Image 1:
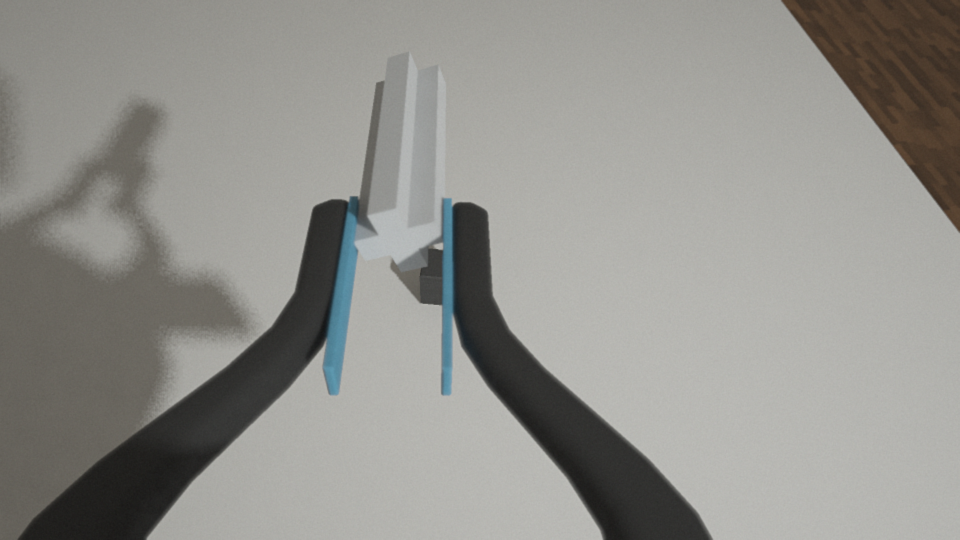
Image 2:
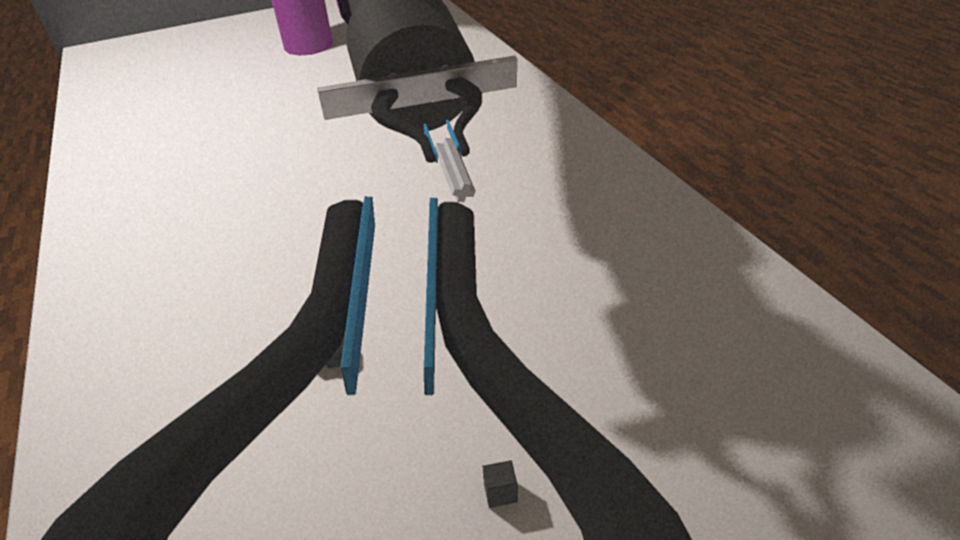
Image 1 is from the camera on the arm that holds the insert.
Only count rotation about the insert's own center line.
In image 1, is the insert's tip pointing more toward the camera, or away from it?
Away
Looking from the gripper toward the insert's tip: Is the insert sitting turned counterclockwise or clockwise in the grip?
Counterclockwise
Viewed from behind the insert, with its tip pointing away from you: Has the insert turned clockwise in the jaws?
No
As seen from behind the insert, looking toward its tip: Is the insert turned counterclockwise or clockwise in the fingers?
Counterclockwise
